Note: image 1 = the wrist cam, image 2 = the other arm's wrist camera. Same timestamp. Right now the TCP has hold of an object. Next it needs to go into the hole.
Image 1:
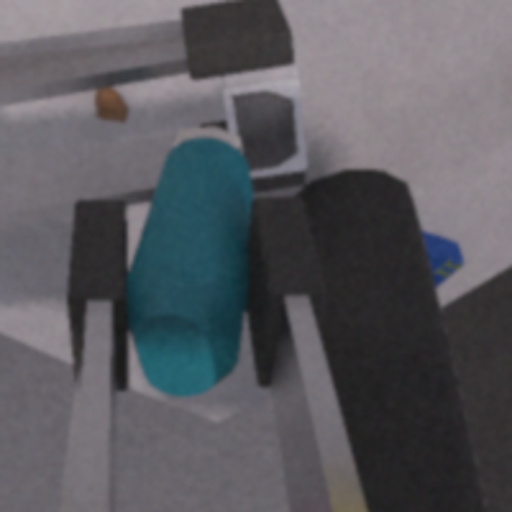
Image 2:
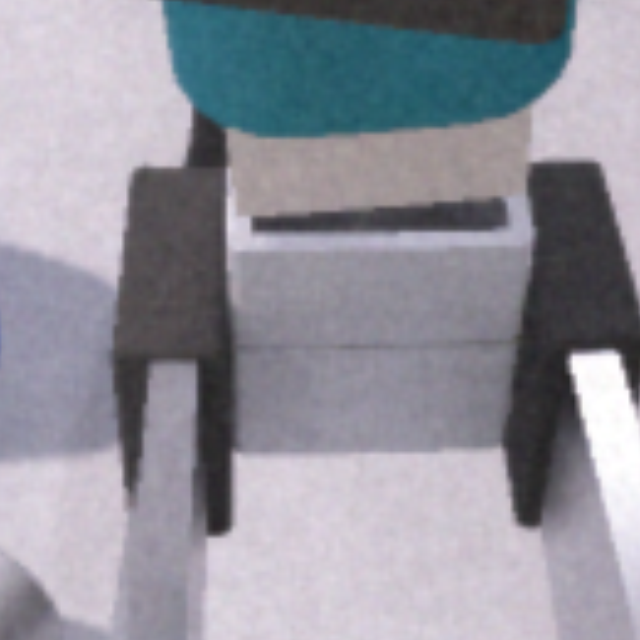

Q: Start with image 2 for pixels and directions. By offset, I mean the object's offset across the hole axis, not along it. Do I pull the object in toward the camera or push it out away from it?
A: Push it out away from the camera, 11 mm.

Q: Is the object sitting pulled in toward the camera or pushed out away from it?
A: Pulled in toward the camera, 11 mm.

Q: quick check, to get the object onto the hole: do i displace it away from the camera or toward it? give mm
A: away from the camera, 11 mm

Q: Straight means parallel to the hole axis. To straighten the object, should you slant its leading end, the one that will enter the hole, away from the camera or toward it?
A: toward

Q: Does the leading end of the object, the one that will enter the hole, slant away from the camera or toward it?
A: away

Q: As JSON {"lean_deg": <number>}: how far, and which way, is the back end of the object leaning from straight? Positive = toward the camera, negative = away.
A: {"lean_deg": 8}

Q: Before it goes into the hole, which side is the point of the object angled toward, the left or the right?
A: It's angled toward the right.

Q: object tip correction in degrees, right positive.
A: -3
